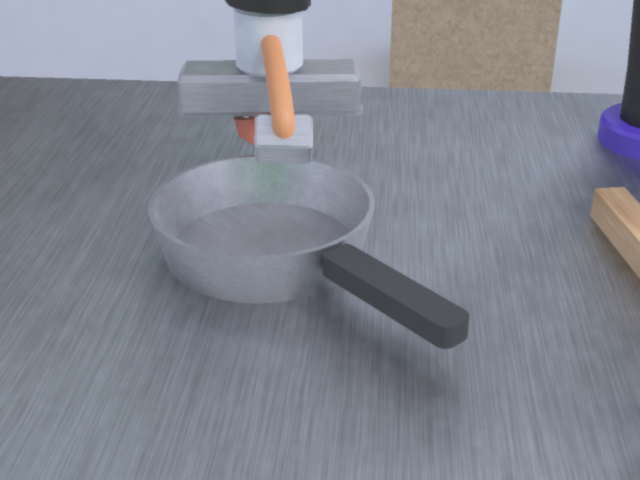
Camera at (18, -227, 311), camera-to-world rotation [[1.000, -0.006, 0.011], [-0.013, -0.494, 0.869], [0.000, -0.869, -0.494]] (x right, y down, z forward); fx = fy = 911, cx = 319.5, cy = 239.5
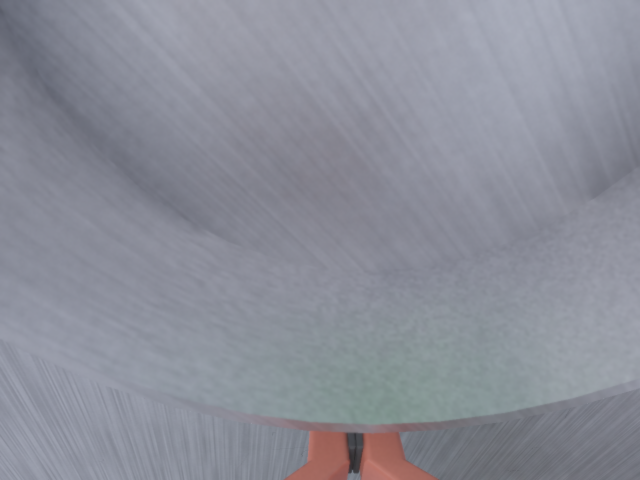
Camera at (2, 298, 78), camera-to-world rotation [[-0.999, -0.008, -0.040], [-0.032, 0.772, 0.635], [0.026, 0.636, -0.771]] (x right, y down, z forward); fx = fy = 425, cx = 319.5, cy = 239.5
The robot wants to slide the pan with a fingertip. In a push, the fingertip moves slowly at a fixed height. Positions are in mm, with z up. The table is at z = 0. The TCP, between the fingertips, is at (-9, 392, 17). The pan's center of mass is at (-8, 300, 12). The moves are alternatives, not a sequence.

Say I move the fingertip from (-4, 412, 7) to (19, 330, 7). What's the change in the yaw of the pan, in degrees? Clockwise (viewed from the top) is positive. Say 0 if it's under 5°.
11

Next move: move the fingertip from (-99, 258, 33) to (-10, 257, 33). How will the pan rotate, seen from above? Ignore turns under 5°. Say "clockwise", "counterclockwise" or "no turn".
counterclockwise

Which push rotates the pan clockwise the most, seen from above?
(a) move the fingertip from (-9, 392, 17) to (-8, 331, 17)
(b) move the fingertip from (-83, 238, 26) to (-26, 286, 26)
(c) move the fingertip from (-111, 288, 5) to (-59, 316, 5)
(c)

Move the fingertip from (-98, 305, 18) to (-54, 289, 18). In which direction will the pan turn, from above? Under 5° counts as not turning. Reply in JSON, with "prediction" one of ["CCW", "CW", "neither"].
{"prediction": "CCW"}

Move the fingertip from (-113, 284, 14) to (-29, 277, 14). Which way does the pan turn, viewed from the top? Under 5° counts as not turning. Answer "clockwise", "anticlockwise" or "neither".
anticlockwise

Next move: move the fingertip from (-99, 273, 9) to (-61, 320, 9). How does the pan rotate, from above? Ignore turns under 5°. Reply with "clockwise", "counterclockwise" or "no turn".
clockwise

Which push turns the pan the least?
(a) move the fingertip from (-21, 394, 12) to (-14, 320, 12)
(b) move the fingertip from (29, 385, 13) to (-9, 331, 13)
(a)

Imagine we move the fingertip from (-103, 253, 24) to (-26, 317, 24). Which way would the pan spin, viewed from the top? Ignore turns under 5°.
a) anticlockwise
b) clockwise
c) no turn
b

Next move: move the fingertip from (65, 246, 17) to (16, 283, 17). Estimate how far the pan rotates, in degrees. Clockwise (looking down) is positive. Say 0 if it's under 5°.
0

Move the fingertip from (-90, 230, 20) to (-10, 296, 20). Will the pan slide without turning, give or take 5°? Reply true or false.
true

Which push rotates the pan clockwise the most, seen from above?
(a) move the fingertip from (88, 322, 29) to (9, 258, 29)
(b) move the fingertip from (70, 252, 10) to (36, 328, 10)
(a)
